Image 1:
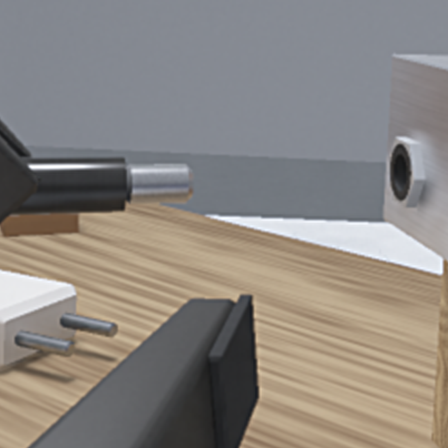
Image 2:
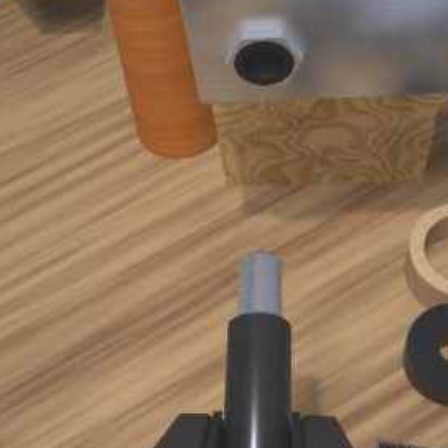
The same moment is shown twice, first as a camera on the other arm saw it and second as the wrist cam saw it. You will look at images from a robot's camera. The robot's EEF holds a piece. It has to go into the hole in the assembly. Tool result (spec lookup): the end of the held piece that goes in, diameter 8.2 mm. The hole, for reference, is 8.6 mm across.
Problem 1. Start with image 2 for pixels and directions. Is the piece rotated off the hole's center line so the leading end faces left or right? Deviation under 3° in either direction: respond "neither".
neither

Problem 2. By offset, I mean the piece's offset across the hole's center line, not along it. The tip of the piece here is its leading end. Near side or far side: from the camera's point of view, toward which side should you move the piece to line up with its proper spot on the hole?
Near side
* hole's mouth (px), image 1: [400, 172]
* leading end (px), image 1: [191, 183]
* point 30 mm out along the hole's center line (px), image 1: [273, 174]
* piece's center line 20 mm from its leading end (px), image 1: [93, 185]
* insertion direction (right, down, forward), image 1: [0.92, 0.01, 0.38]
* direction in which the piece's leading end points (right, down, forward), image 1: [0.92, 0.01, 0.38]
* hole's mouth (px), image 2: [264, 63]
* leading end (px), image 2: [260, 258]
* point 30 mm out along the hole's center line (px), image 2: [261, 176]
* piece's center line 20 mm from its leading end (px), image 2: [258, 357]
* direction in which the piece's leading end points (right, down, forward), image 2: [0.04, -0.88, 0.47]
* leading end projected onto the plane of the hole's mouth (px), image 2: [264, 69]
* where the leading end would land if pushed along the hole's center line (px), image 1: [400, 179]
